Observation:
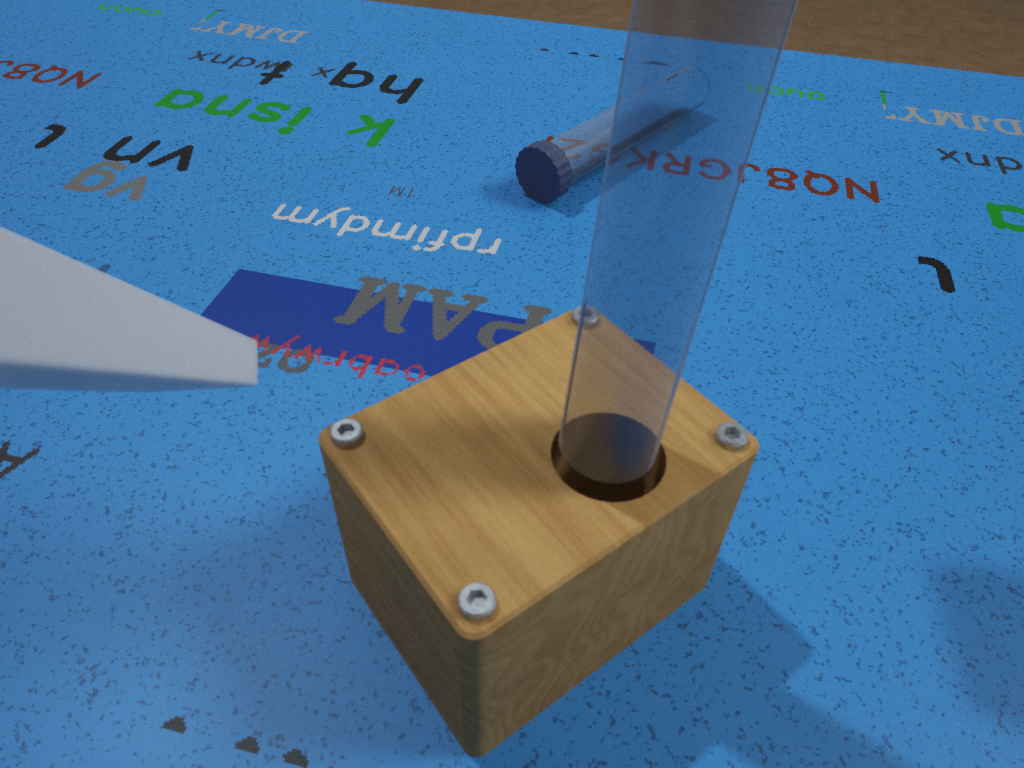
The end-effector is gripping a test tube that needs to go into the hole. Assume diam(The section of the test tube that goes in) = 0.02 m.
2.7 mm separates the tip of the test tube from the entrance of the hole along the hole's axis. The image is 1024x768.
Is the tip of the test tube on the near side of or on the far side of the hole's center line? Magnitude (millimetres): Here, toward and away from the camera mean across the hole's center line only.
near side, 0.4 mm
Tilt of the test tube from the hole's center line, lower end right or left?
left
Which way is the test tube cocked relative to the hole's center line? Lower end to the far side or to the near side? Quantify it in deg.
near side, 1°
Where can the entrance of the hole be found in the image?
(608, 454)
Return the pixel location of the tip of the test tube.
(606, 447)
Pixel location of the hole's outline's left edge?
(551, 444)
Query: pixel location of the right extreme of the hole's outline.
(666, 465)
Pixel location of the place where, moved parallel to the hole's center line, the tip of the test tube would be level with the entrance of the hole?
(605, 455)
